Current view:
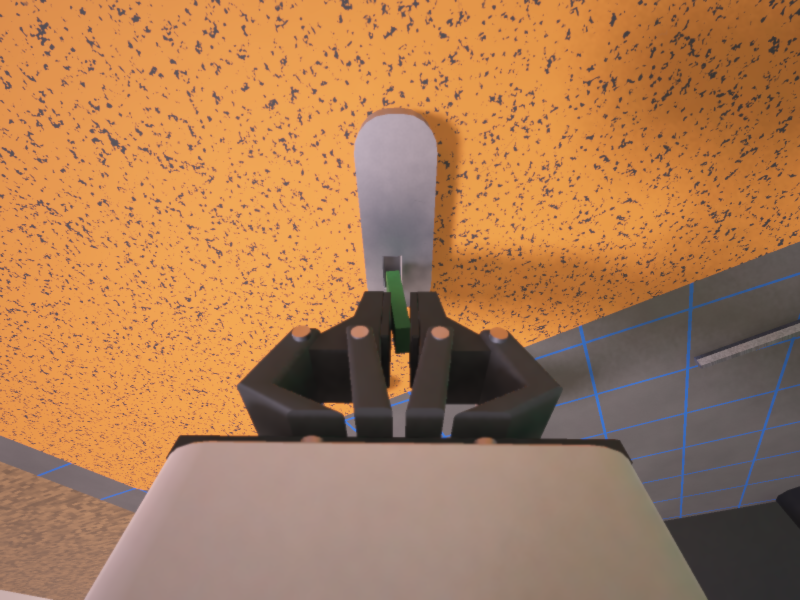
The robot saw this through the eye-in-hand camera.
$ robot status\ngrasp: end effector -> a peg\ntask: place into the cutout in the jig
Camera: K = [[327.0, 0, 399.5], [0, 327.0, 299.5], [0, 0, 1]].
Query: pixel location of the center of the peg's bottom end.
(392, 284)
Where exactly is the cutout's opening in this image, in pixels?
(392, 273)
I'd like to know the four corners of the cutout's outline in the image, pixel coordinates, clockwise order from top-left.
(383, 257), (400, 256), (401, 287), (385, 288)
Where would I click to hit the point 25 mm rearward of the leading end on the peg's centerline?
(401, 335)
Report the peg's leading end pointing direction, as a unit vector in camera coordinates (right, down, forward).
[-0.13, -0.69, 0.71]
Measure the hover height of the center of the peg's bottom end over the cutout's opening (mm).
7 mm
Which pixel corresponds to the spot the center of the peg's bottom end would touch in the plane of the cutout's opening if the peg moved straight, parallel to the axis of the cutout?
(392, 273)
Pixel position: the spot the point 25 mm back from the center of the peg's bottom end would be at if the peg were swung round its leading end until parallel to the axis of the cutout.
(392, 329)
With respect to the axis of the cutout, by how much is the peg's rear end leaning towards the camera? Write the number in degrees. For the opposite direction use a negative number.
-6
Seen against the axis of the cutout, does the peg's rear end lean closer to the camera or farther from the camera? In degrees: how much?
Farther, 6 degrees
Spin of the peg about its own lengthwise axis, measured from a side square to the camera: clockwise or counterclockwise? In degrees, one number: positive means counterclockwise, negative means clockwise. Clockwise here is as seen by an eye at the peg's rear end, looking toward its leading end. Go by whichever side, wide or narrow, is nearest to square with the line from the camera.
-8
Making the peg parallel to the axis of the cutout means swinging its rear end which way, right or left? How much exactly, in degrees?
Left, 7 degrees
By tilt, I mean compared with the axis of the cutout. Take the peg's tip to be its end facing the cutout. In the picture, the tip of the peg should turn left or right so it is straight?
right
